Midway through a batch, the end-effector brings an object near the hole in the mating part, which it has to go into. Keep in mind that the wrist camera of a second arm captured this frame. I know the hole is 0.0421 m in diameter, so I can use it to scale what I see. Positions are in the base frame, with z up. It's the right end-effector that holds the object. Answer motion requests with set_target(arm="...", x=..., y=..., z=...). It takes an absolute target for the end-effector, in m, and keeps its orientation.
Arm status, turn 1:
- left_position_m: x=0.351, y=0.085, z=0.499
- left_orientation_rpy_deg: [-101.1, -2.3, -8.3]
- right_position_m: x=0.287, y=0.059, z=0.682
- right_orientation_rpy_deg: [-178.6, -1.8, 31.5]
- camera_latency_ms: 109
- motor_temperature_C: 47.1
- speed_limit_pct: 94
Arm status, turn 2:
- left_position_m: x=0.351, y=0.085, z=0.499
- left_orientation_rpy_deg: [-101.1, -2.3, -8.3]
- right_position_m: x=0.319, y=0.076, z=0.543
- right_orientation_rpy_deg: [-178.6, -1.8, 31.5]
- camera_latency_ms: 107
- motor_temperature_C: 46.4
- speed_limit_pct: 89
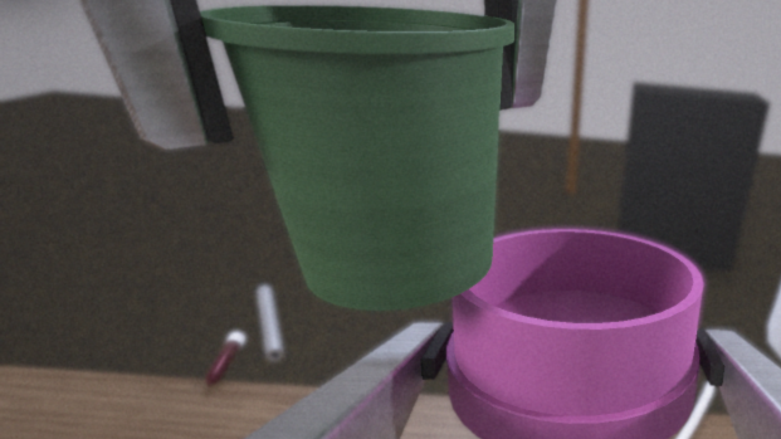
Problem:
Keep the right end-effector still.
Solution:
set_target(arm="right", x=0.319, y=0.076, z=0.543)
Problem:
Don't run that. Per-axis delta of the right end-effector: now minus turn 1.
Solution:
x=0.032, y=0.017, z=-0.139
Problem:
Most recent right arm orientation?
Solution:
[-178.6, -1.8, 31.5]
